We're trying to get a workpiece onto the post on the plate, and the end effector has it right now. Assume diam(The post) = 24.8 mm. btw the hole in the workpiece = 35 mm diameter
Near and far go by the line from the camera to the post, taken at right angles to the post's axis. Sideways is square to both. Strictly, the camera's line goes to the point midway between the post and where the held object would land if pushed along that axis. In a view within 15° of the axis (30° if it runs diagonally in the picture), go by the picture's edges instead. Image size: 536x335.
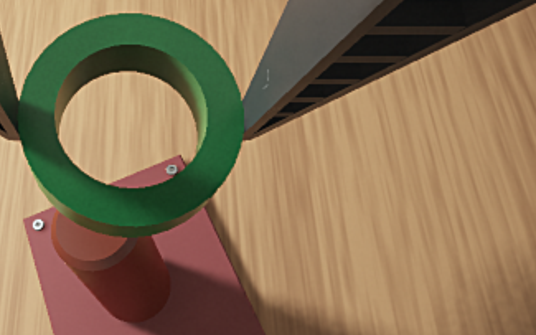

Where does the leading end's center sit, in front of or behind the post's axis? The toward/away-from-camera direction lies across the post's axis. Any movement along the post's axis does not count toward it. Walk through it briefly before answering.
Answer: Leading end at (127, 134), post at (93, 222)
Gap along the axis ≈ 14.7 mm
Pushed straight on, it lands at (138, 161)
Its miss has a component of 32.7 px away from the viewer
Scale that way ≈ 3.31 px/mm
Offset = 32.7 / 3.31 = 9.9 mm
=> behind

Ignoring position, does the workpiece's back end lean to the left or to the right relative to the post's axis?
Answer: right

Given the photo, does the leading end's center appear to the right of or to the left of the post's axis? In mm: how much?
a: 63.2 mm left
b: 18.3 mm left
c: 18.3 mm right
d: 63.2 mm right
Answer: c

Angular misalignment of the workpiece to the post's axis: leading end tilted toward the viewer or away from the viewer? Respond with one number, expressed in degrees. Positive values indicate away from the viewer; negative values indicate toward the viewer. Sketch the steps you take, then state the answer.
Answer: Leading end at (127, 134)
10 mm back along its center line: (129, 121)
If it were straight, that would be at (119, 114)
The difference has a component of 10.4 px toward the viewer
At about 3.47 px/mm, that's 10.4 / 3.47 = 3.0 mm
Its back end leans asin(3.0 / 10) = 17° that way, so its leading end points away from the viewer
=> 17
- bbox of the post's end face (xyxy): [55, 186, 131, 260]
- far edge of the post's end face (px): (78, 191)
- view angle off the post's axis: 27°
